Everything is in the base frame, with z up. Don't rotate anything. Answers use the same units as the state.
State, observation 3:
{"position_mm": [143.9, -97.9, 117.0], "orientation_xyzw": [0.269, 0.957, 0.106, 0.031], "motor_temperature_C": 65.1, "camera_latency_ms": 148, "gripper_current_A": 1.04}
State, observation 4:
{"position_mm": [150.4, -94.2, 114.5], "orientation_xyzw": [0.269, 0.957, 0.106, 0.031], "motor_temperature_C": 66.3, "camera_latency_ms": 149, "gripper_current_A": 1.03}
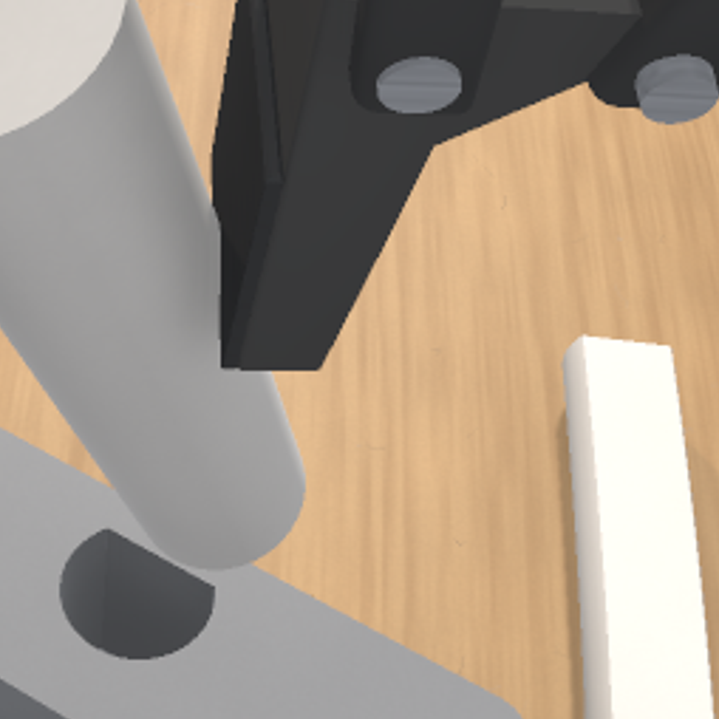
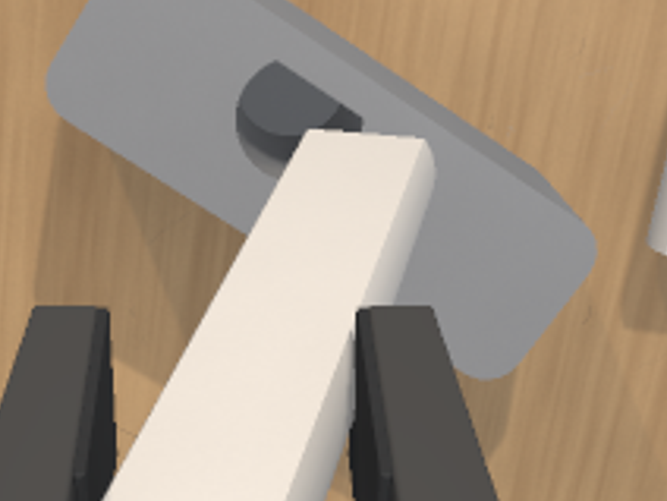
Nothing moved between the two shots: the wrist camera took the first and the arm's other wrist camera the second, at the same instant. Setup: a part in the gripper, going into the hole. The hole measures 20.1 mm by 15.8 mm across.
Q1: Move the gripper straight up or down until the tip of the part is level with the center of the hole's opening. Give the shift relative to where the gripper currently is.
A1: [0.0, 0.0, -27.0]
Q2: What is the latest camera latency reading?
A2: 149 ms
